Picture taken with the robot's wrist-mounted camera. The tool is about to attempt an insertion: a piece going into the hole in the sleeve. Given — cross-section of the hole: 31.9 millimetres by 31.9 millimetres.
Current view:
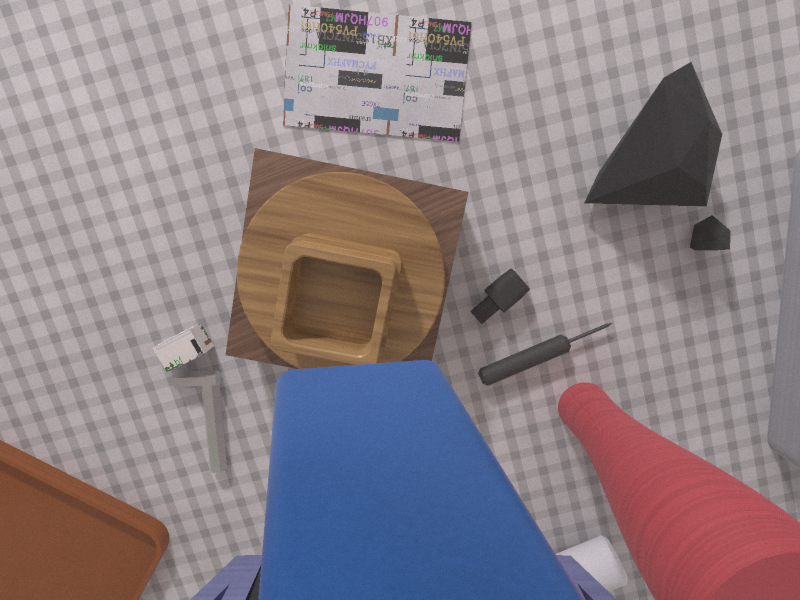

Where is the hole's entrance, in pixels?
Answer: (331, 307)
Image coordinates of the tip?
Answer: (361, 434)
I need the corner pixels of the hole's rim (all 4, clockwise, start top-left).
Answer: (294, 254), (384, 272), (367, 358), (280, 341)
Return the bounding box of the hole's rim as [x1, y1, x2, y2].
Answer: [280, 254, 384, 358]
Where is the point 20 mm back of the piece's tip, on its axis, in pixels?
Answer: (376, 505)
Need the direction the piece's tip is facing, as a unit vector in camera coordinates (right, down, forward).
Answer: [-0.20, -0.30, 0.93]
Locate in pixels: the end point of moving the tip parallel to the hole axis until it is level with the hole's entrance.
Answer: (381, 327)
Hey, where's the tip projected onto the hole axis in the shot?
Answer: (266, 397)
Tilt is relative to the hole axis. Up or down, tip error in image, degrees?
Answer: Up 7°
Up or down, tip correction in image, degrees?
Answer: Down 7°
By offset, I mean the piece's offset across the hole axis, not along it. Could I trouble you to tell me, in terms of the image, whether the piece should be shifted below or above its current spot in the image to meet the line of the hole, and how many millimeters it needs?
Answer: Above, 7.5 mm
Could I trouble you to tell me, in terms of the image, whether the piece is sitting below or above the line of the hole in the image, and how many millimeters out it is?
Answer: Below, 7.5 mm
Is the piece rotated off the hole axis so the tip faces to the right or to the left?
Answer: Left
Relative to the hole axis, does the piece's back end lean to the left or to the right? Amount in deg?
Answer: 11 degrees right
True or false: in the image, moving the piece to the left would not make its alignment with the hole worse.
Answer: True
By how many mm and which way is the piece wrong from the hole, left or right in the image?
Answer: 17.7 mm right
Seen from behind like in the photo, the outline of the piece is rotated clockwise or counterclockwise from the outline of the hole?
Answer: counterclockwise
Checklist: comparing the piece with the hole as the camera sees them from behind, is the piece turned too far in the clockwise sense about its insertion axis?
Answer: No
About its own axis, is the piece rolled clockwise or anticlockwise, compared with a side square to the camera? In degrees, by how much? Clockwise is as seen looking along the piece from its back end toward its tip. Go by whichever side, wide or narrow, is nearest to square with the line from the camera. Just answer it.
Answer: 10 degrees clockwise
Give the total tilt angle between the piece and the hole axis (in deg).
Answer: 14
